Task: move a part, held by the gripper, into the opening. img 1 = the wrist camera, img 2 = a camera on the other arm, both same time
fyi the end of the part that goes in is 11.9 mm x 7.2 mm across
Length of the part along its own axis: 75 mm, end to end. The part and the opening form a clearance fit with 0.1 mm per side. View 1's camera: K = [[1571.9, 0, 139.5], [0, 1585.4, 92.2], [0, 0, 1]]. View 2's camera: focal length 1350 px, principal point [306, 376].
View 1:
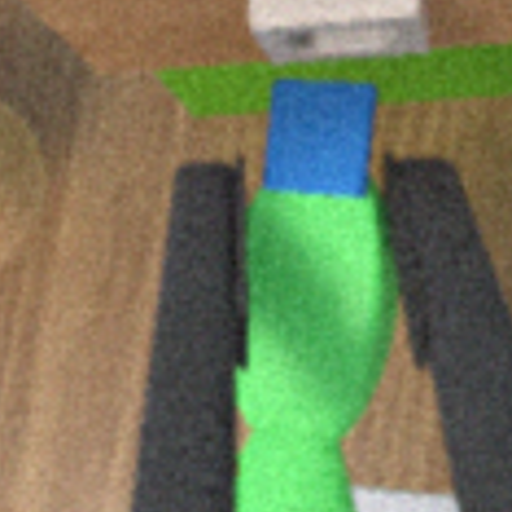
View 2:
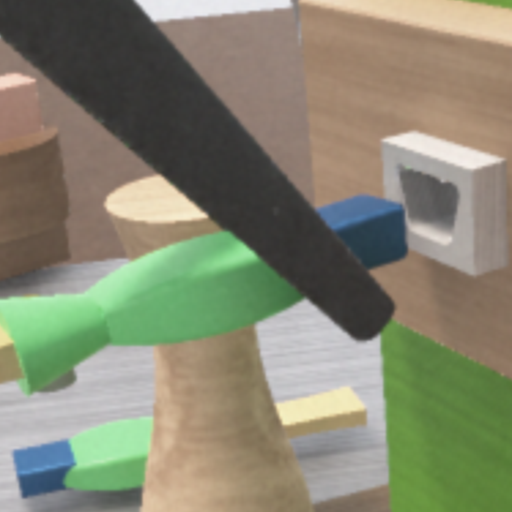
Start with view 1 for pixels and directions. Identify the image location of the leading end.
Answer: [333, 87]

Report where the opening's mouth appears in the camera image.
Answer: [342, 40]

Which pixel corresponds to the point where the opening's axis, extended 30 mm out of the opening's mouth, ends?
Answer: [351, 317]

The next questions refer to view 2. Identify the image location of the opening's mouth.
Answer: [426, 206]

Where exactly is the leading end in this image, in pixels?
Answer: [388, 226]

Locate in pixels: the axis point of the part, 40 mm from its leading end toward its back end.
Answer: [71, 328]

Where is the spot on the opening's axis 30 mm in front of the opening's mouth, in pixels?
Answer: [208, 270]

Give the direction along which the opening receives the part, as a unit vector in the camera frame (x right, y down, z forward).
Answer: [0.84, -0.29, 0.45]

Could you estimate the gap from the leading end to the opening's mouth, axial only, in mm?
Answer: 4.7 mm

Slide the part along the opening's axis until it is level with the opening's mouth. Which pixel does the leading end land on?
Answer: [420, 216]

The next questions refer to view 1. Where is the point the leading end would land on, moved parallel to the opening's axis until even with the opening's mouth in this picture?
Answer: [331, 46]

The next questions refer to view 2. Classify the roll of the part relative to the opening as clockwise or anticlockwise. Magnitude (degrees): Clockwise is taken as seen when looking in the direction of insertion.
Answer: anticlockwise, 9°

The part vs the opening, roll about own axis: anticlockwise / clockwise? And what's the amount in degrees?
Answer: anticlockwise, 9°

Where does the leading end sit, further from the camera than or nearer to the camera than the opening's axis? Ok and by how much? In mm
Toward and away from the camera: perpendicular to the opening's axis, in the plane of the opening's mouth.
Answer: further, 1.9 mm

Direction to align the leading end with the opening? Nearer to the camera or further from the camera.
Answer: nearer

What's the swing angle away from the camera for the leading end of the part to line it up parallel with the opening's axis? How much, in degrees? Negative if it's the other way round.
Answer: +10

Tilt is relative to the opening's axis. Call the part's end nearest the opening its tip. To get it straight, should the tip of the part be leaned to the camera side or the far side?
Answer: Lean it 10° to the far side.

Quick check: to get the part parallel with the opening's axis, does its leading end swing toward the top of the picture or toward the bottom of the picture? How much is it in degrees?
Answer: down, 1°

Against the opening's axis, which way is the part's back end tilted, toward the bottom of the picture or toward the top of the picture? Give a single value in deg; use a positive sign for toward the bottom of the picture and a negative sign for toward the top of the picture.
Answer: +1

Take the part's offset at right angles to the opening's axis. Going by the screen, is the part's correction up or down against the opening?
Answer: The correction is up on the screen.

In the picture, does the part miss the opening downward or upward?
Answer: It misses downward in the picture.
